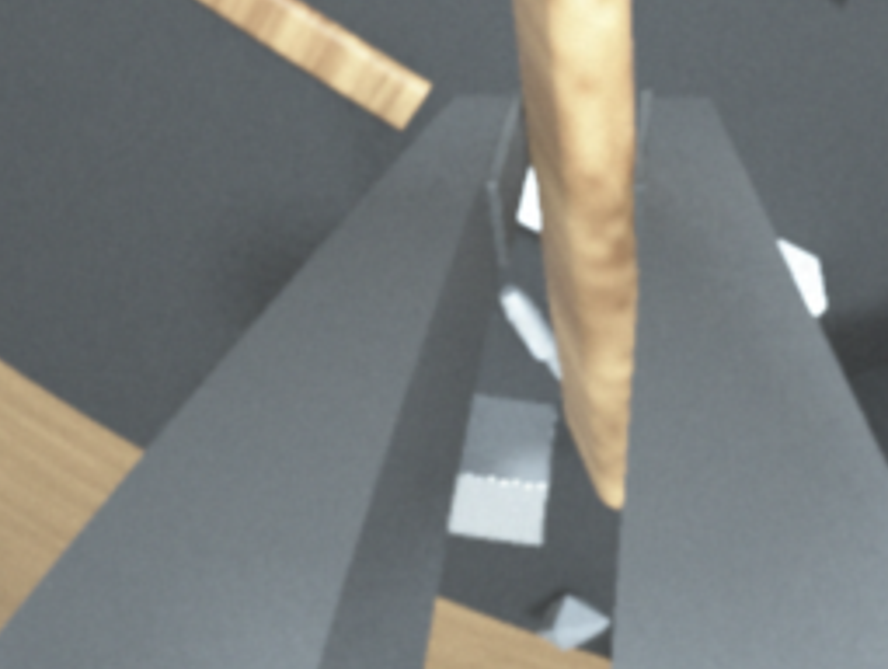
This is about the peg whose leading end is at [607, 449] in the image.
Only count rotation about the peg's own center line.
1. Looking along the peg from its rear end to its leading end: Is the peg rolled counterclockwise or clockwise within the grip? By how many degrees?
23 degrees counterclockwise
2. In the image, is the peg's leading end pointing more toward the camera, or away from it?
away
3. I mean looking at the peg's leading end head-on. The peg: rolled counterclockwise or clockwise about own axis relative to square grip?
clockwise
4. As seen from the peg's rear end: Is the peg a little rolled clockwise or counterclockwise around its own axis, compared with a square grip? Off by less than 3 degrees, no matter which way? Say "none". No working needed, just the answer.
counterclockwise
